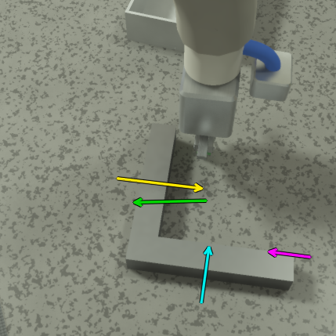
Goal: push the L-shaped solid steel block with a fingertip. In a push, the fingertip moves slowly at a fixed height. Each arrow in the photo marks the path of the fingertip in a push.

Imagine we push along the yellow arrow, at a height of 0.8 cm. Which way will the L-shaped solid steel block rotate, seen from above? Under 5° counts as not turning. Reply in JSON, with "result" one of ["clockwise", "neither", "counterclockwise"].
{"result": "clockwise"}
